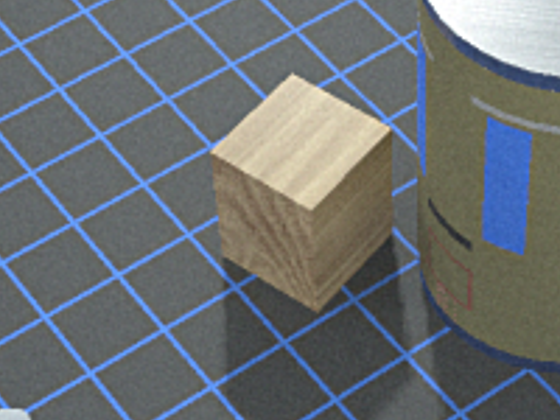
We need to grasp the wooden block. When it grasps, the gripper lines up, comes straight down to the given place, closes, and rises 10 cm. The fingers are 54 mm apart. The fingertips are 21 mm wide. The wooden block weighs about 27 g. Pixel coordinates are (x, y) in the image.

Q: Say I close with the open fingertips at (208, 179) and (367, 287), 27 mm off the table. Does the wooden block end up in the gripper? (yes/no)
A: yes
